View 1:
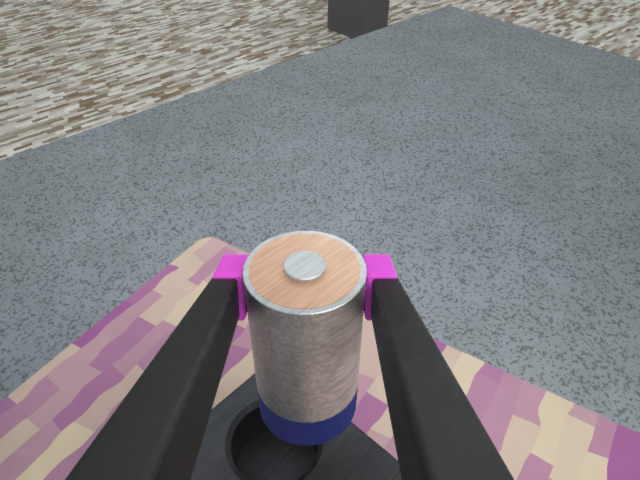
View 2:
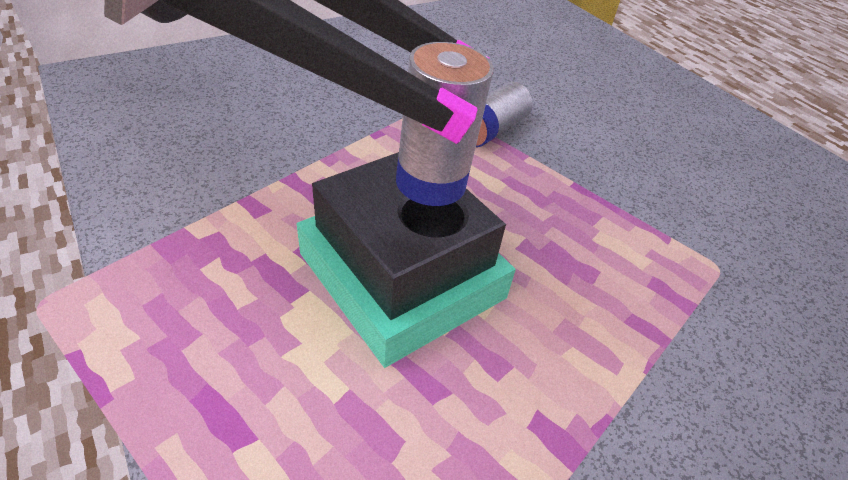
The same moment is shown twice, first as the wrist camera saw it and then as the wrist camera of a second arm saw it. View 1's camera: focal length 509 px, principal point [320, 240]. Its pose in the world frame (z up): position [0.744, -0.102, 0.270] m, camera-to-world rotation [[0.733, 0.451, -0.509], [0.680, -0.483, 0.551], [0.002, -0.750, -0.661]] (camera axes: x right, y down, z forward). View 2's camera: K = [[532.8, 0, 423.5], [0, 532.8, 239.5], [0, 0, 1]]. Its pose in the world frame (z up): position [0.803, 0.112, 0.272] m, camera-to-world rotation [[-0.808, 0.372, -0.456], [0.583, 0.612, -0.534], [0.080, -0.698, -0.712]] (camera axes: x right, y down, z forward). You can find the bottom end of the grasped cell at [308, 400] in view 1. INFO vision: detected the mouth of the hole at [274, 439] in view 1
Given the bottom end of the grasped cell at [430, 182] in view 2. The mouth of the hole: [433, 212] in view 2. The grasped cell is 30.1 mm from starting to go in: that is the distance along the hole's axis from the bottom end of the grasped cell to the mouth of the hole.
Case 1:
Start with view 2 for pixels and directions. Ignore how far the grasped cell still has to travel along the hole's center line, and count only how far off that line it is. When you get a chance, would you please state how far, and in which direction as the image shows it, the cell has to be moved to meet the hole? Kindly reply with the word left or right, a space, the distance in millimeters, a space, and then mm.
right 2.9 mm
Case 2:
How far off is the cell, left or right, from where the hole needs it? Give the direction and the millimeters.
2.9 mm left
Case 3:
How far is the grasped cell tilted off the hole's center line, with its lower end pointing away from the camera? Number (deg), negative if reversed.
0.1
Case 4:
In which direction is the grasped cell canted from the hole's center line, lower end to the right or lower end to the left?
Left
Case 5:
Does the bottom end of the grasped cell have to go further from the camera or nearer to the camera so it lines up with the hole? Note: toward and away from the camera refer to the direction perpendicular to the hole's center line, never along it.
Further
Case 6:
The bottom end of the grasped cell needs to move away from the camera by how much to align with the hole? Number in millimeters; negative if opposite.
13.0
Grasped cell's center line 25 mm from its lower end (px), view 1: [306, 354]
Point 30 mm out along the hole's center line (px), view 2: [439, 166]
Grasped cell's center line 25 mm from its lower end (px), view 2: [438, 138]
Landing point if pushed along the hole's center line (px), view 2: [425, 228]
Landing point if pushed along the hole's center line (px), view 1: [309, 443]
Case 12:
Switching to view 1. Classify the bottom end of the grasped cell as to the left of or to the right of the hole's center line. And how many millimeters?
13.0 mm right
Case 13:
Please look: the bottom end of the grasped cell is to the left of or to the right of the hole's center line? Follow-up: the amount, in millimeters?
13.0 mm right
